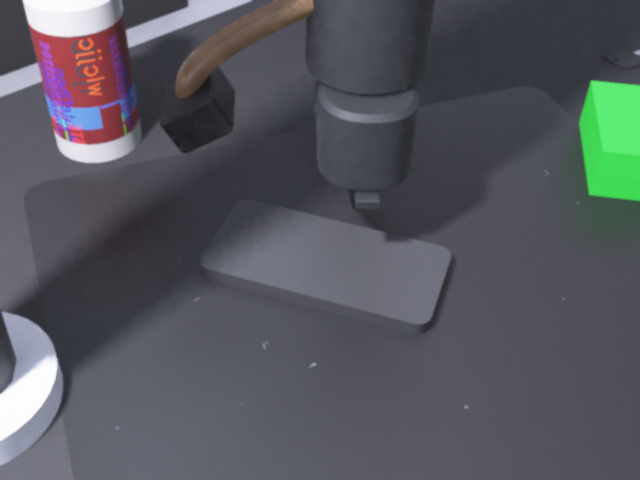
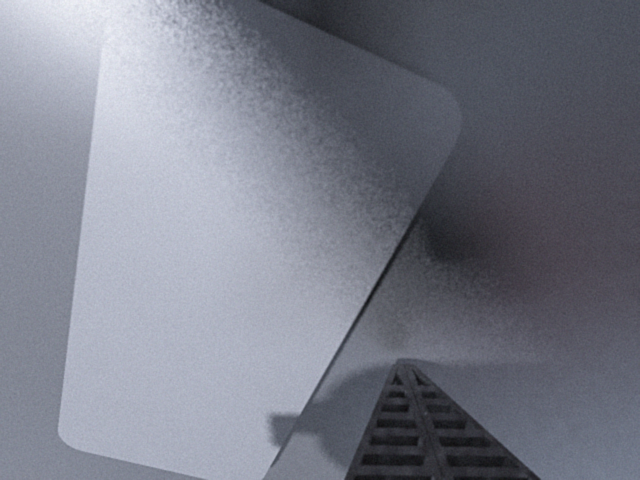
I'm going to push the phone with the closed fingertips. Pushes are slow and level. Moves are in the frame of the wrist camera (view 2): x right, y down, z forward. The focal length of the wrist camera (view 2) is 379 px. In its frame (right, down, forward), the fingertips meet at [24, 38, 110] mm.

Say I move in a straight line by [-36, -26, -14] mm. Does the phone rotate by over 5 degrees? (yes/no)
yes

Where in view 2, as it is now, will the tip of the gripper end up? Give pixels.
[274, 286]

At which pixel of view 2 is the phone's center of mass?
[216, 308]

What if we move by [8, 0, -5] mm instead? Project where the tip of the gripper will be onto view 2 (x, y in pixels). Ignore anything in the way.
[435, 375]
